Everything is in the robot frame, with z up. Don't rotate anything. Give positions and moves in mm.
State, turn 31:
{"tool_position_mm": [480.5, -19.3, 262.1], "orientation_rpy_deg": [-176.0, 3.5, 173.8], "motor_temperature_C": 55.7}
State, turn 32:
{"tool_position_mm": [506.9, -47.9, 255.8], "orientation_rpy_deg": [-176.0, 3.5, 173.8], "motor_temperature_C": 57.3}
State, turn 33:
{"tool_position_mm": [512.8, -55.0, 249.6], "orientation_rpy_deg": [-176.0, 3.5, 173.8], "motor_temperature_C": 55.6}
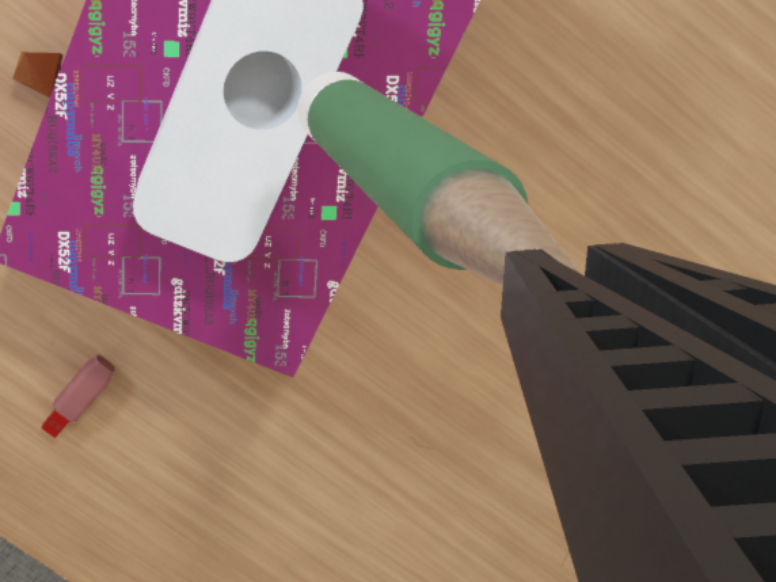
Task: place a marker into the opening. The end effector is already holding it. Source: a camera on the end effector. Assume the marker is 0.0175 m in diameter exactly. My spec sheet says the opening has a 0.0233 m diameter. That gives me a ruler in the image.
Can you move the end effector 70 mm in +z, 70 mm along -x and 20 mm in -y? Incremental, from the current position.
[-70.0, -20.0, 70.0]
